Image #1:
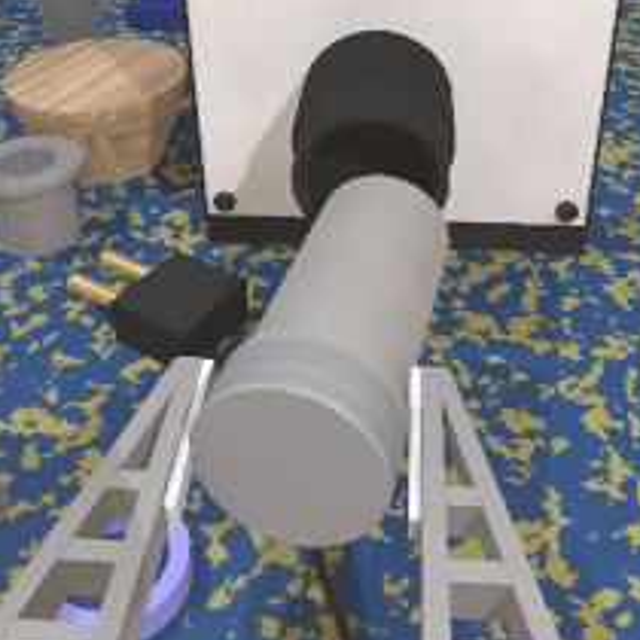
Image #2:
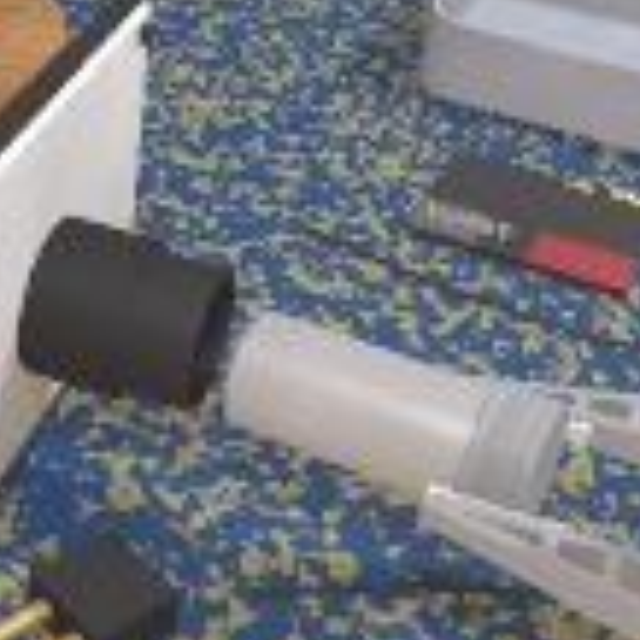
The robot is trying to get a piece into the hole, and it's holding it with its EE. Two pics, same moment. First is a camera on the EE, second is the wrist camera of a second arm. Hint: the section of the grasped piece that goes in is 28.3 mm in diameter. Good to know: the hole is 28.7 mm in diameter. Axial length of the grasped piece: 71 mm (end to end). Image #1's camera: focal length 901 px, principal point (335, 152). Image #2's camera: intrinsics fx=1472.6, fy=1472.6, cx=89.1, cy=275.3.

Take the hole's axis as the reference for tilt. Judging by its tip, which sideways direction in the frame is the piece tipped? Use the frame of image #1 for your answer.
Right
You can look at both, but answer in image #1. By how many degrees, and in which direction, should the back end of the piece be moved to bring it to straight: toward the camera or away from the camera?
3.2°, away from the camera
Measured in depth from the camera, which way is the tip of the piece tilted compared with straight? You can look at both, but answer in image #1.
Away from the camera
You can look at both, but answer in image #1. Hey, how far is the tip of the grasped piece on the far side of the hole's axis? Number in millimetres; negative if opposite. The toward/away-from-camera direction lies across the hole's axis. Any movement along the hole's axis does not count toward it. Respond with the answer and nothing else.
6.6
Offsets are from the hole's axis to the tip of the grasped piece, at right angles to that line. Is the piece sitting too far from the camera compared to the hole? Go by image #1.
Yes
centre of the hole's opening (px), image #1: (370, 182)
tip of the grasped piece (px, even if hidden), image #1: (385, 229)
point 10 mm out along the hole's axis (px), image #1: (368, 207)
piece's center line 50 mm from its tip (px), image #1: (325, 377)
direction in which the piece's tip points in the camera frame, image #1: [0.25, -0.43, 0.87]
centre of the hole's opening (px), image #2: (211, 341)
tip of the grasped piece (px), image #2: (246, 364)
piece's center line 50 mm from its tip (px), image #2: (447, 438)
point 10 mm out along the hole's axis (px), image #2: (252, 353)
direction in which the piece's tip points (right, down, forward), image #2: [-0.84, -0.30, 0.45]
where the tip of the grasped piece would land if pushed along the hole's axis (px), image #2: (213, 354)
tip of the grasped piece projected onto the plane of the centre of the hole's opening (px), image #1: (386, 209)
